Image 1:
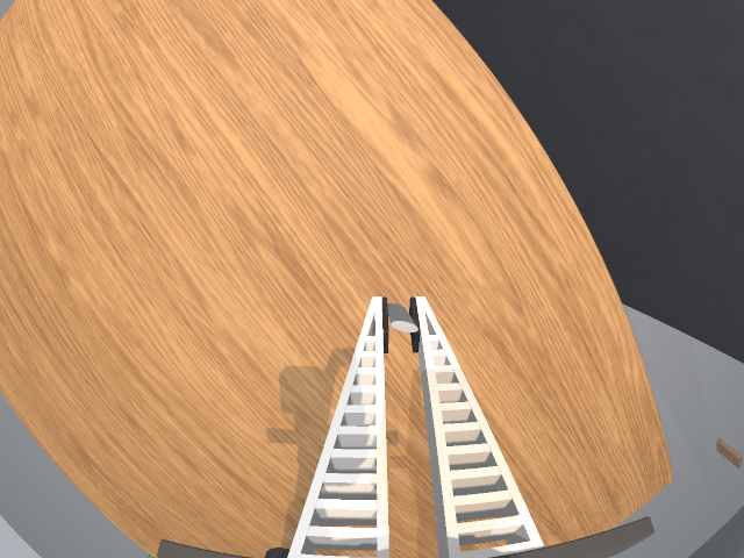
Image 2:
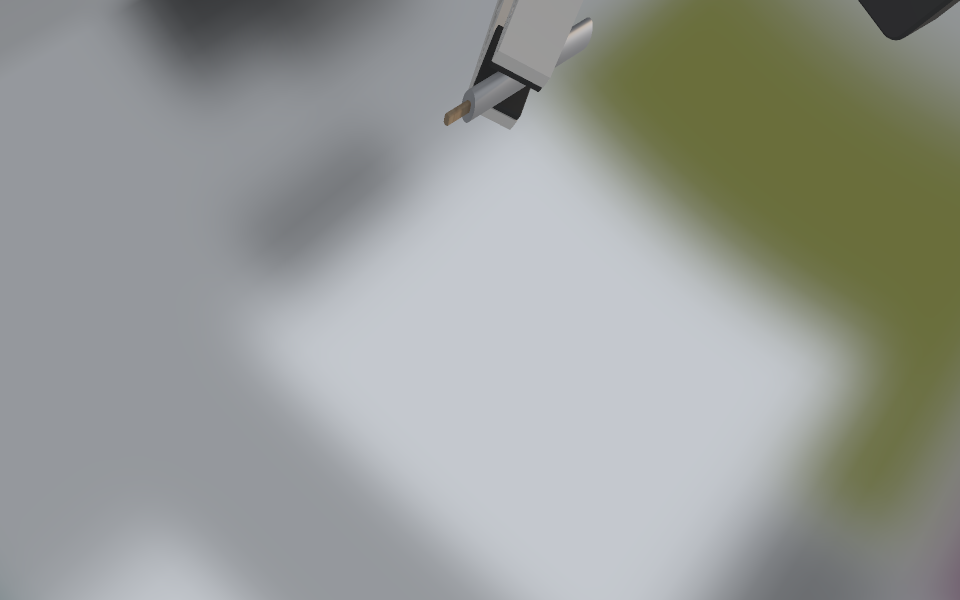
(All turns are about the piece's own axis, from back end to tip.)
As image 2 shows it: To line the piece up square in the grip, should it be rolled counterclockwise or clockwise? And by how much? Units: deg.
15° clockwise
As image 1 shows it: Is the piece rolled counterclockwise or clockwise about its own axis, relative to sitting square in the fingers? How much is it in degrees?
15° clockwise
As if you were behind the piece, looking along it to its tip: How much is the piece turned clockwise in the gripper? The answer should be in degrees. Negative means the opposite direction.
15
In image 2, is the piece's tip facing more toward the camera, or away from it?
Toward
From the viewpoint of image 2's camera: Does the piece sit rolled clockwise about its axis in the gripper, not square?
No
